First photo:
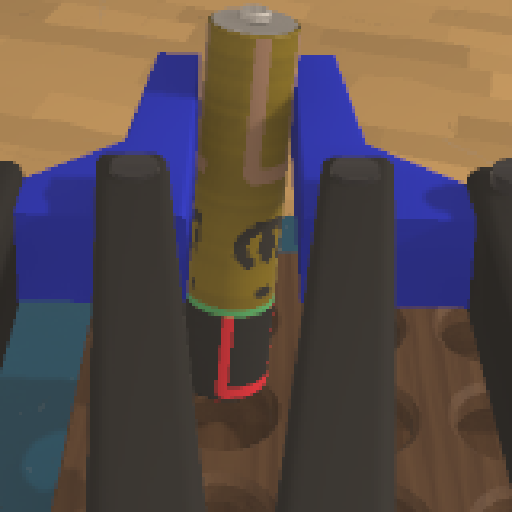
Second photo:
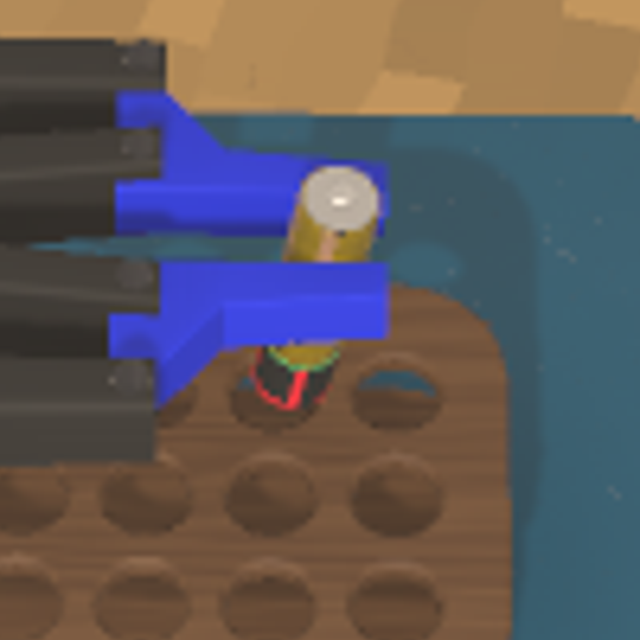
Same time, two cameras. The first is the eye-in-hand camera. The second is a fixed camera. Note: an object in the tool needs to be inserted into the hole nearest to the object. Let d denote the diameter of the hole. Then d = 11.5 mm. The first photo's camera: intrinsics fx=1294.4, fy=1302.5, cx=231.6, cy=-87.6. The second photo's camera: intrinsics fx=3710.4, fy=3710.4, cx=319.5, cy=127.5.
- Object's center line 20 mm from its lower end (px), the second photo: [313, 299]
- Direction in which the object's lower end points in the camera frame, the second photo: [-0.15, 0.56, 0.81]
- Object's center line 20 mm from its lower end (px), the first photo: [236, 220]
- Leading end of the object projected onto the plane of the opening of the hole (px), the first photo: [221, 394]
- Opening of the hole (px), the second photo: [273, 389]
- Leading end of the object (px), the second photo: [291, 377]
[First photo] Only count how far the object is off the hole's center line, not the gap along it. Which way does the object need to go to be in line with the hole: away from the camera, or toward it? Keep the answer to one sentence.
It needs to go toward the camera.
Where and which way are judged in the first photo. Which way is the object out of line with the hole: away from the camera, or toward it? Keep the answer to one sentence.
It is out of line away from the camera.
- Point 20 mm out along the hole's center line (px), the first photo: [228, 264]
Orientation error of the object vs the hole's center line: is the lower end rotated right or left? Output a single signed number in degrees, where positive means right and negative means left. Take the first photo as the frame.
-3.3
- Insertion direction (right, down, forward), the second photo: [0.00, 0.61, 0.79]
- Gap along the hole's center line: 2.5 mm
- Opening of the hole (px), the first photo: [224, 408]
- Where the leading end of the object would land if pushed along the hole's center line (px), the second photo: [291, 387]
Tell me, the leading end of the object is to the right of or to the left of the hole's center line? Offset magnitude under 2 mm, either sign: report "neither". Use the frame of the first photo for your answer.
neither
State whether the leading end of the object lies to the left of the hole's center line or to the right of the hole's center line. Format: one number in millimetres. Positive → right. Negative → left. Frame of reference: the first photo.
-0.4
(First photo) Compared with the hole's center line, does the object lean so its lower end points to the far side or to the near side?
Near side
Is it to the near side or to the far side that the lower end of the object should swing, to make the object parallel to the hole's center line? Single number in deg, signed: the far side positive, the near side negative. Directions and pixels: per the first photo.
+8.2
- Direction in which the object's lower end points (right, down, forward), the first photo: [-0.09, 0.97, 0.21]
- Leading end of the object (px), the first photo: [221, 377]
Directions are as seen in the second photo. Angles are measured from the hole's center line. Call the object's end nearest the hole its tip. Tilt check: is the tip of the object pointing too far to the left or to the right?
left
